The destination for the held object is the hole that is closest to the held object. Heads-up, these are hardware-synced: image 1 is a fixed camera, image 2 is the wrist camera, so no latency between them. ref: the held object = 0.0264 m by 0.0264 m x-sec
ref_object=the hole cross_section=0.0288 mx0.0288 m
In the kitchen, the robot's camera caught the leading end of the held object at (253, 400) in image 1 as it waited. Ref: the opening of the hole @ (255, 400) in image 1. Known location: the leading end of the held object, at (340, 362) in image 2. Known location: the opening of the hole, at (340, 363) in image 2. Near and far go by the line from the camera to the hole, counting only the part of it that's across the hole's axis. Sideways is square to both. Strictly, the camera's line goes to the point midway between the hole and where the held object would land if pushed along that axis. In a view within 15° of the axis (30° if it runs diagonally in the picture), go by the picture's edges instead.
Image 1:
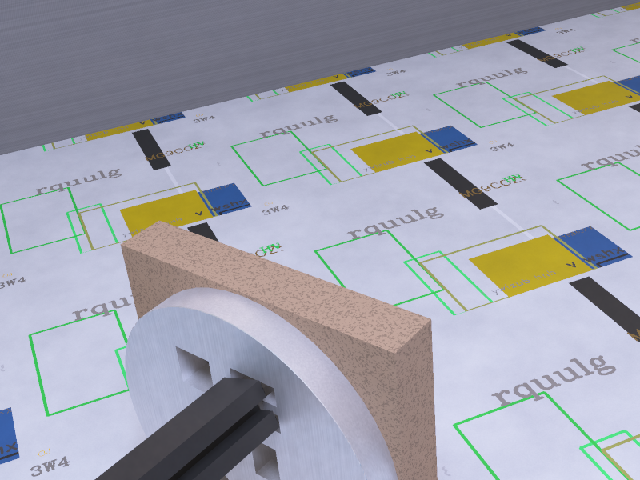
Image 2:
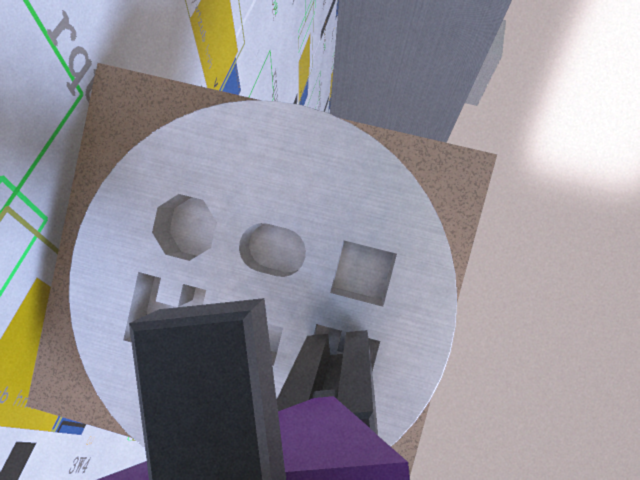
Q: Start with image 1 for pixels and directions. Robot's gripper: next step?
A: Turn the held object 20.5 deg clockwise, as seen from its back end. Then slide it straight in.

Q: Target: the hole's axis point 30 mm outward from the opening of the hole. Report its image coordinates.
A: (212, 437)

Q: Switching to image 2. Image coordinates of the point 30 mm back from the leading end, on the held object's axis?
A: (337, 387)

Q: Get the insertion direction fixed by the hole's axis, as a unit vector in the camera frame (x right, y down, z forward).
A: [0.09, -0.05, 0.99]

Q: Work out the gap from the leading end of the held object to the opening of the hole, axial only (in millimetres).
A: 0 mm

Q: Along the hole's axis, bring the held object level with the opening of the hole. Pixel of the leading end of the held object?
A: (340, 361)

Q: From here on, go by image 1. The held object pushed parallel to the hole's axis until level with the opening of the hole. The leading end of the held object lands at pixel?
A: (253, 399)
